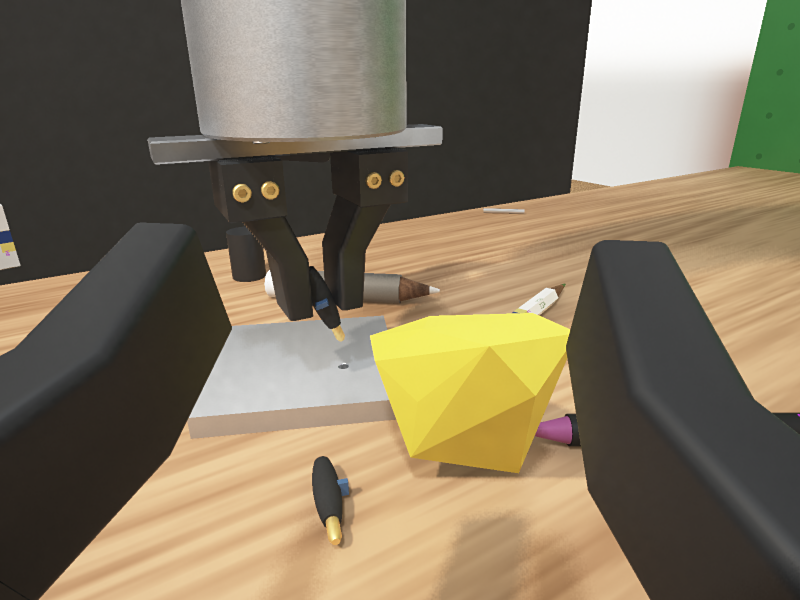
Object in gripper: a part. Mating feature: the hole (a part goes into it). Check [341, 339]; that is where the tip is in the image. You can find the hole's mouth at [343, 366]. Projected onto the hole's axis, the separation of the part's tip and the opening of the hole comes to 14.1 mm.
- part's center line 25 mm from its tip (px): [314, 283]
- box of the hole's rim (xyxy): [338, 363, 348, 368]
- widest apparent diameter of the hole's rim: 10 px
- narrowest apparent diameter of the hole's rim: 5 px
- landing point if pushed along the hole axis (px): [343, 372]
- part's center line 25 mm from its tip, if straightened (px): [338, 276]

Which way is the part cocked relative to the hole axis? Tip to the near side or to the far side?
far side

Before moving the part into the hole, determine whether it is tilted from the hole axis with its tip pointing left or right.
right

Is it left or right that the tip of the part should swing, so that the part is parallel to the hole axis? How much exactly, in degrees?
left, 20°

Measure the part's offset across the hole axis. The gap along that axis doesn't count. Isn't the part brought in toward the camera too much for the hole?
Yes

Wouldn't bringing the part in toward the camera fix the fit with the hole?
No
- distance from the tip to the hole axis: 4.9 mm
